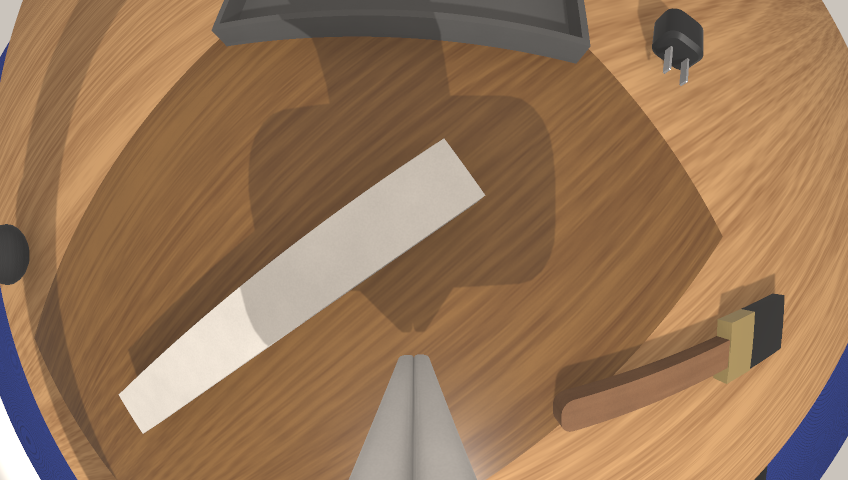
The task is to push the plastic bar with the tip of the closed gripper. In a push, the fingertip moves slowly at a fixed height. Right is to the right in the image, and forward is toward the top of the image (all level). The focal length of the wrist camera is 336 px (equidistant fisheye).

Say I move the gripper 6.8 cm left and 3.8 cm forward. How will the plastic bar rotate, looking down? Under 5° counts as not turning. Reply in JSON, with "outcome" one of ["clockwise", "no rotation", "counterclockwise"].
{"outcome": "counterclockwise"}

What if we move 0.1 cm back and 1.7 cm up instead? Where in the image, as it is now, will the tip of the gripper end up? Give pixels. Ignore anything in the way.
[412, 379]
